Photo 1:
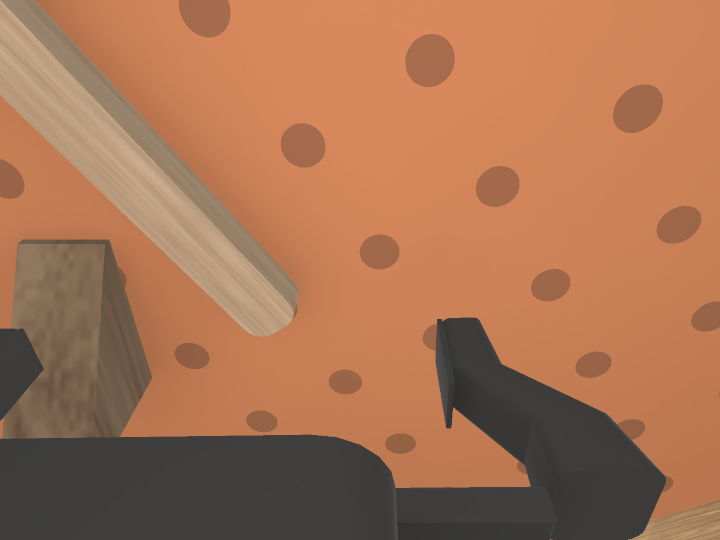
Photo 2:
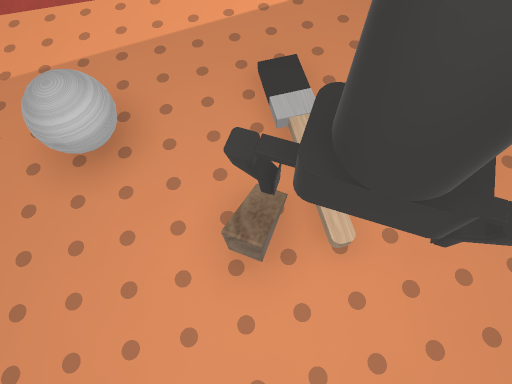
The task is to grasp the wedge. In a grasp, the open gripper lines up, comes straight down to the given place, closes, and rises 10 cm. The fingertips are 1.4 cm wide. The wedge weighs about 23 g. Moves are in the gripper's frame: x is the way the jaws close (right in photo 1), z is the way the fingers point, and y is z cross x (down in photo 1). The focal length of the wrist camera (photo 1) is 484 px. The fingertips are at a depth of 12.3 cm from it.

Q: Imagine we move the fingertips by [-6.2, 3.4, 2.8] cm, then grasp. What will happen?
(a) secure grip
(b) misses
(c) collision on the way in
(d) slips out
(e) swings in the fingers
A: a
